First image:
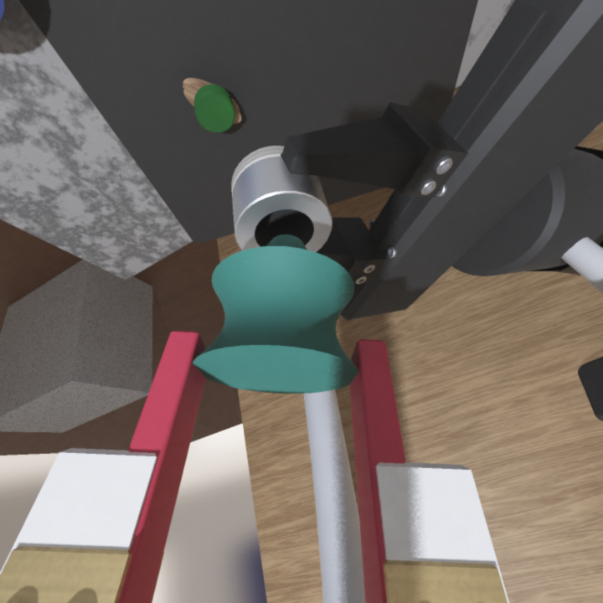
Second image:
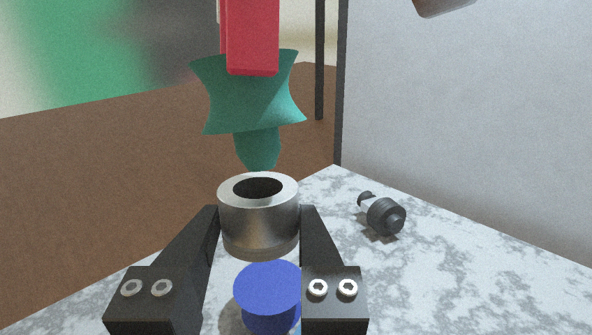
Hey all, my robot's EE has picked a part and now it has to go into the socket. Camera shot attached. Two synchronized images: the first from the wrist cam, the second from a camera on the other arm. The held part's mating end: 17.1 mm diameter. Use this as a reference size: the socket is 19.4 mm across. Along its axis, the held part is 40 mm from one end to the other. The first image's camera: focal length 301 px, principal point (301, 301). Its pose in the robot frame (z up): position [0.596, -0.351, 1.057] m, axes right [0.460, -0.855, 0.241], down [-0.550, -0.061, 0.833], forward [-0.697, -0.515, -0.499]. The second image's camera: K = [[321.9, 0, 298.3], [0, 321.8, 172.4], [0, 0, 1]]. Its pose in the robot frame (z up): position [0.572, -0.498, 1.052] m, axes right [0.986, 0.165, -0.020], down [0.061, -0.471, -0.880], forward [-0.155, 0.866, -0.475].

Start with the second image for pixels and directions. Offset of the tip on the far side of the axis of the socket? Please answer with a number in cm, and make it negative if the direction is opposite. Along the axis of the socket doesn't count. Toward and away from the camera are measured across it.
0.06
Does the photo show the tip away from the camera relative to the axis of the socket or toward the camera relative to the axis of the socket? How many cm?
0.06 cm away
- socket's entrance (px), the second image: (257, 187)
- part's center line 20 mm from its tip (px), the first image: (282, 303)
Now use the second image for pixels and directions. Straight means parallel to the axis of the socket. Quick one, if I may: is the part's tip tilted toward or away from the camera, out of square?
Toward
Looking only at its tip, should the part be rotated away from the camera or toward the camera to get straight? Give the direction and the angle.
Away from the camera, 11°
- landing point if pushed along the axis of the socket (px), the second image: (262, 186)
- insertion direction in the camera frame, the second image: [0.01, 0.91, 0.40]
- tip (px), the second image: (261, 168)
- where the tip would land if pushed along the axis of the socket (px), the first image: (283, 228)
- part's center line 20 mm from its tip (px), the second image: (253, 115)
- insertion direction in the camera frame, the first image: [-0.17, -0.83, 0.53]
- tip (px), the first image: (287, 245)
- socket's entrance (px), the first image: (284, 233)
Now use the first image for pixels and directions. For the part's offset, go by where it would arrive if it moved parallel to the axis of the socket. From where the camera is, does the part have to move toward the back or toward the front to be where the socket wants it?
back
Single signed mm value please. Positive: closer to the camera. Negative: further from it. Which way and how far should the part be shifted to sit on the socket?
-2.0
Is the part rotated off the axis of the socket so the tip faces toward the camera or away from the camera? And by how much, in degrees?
2° toward
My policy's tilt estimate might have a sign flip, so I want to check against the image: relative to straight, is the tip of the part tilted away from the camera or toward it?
The tip is tilted toward the camera.
